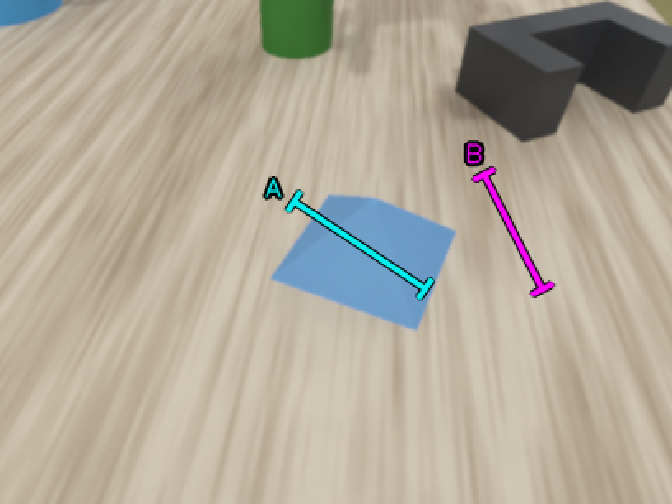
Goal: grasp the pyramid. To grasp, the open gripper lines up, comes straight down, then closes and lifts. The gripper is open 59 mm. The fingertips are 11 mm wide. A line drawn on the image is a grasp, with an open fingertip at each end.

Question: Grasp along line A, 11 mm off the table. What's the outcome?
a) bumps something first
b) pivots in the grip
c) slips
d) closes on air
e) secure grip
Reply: c
